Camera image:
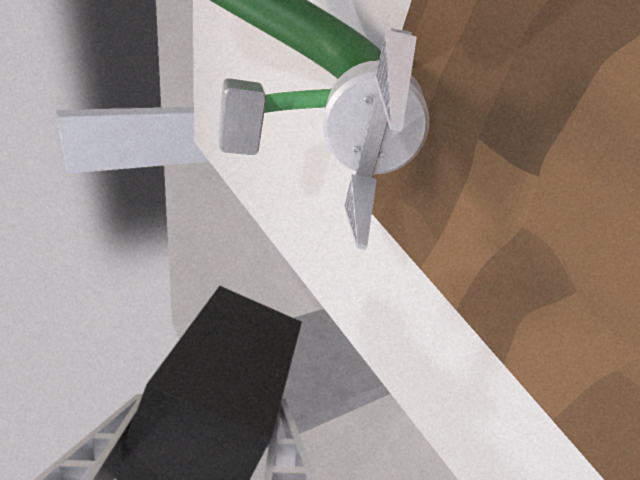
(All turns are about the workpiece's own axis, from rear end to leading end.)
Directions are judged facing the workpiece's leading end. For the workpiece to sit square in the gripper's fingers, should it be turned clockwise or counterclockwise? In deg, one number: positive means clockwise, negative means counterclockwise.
+21
